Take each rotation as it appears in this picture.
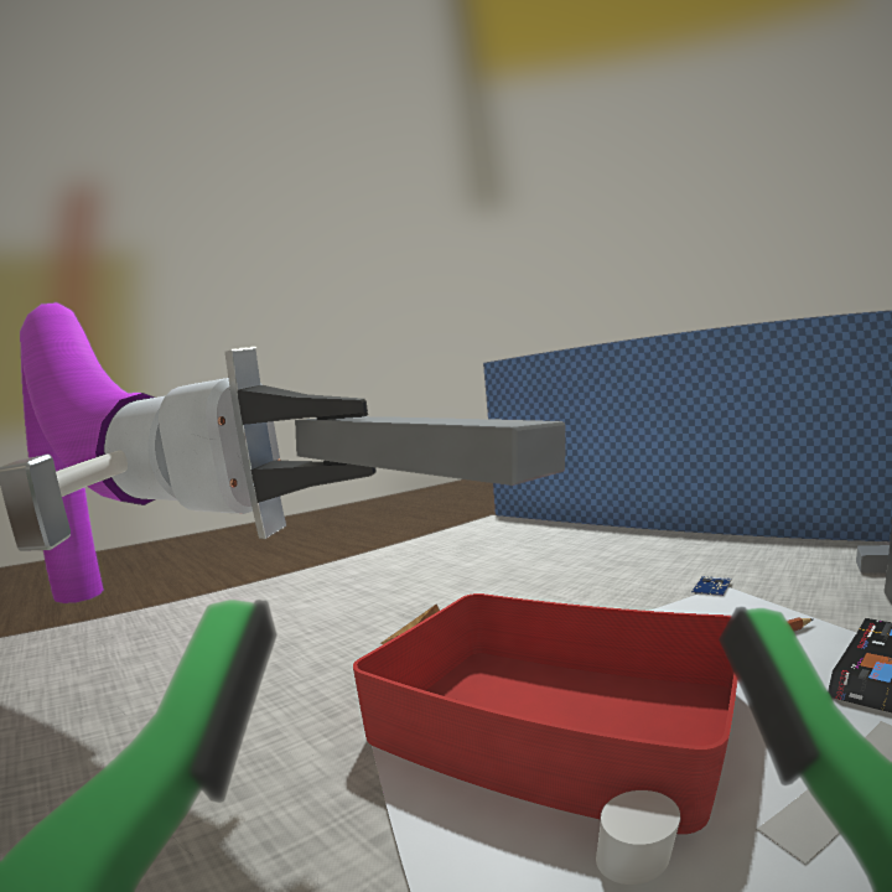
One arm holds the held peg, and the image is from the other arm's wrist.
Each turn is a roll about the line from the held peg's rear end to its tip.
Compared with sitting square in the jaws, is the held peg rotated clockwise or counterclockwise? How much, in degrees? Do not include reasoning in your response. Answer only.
Clockwise, 7.8°
